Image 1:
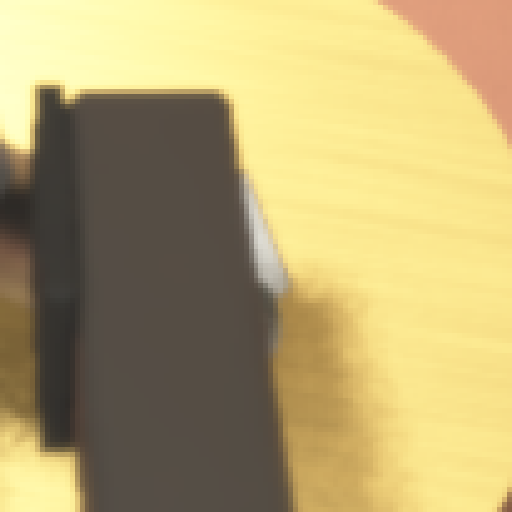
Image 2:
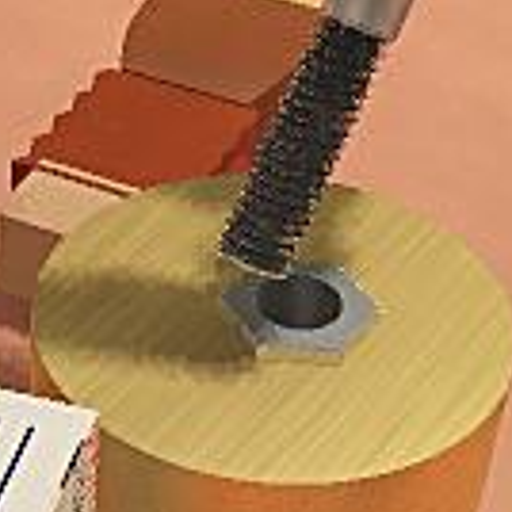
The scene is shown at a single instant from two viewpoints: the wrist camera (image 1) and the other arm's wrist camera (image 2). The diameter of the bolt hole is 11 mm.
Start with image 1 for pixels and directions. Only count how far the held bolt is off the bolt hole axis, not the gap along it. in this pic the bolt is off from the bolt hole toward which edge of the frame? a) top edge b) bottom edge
b
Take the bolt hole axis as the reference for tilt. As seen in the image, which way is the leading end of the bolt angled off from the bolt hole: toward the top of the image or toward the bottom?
bottom
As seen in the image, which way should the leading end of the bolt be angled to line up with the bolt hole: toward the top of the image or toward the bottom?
top
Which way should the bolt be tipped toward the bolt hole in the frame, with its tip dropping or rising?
rising
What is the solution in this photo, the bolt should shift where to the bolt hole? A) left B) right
A
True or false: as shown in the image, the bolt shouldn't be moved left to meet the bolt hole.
False
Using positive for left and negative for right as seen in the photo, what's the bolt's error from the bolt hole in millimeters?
-3.8 mm
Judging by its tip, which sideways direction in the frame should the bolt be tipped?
Left
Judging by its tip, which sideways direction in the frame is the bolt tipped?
Right
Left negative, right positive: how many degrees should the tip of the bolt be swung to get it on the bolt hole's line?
-30°
